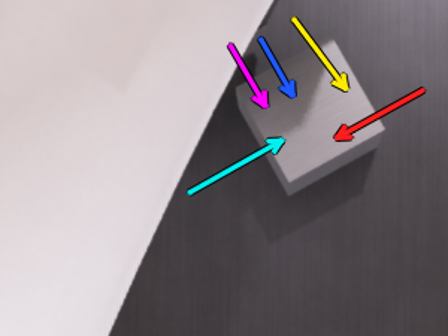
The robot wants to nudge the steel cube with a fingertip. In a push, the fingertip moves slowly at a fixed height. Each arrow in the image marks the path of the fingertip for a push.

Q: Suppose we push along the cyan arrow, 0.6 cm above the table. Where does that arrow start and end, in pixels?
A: From (189, 192) to (281, 140)

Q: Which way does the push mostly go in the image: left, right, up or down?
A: right

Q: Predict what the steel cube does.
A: It slides along with almost no turn.
